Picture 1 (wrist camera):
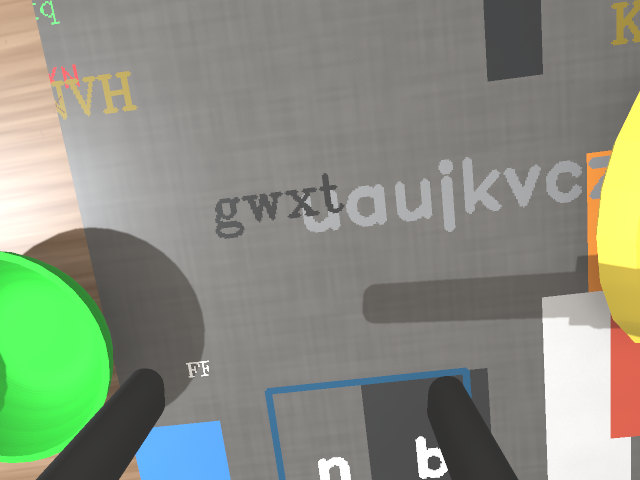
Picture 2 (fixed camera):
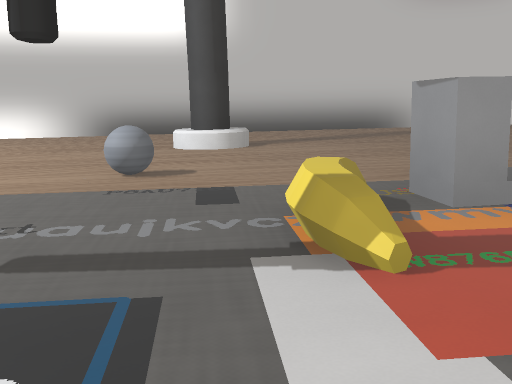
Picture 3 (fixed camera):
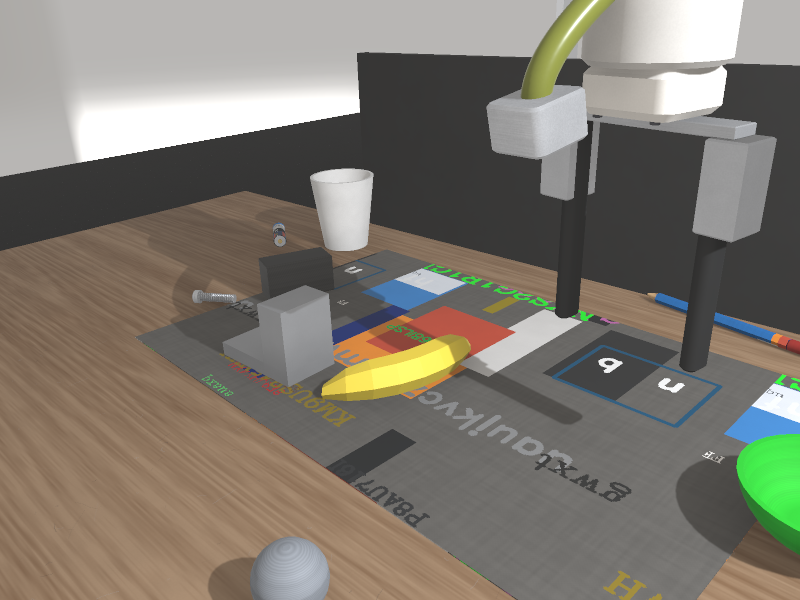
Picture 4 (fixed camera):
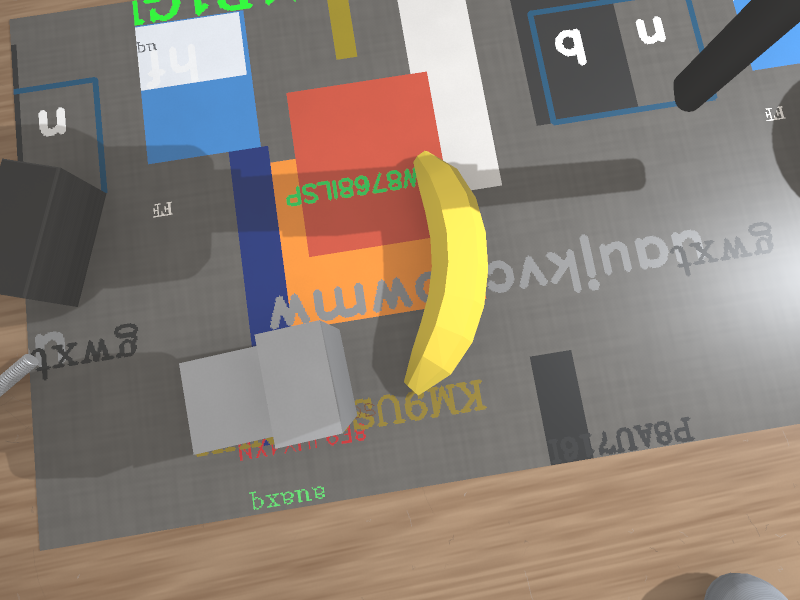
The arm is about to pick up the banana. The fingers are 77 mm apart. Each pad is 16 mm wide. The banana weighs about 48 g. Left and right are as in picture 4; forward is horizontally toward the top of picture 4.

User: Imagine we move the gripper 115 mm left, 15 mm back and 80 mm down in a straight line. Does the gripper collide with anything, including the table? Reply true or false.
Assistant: true
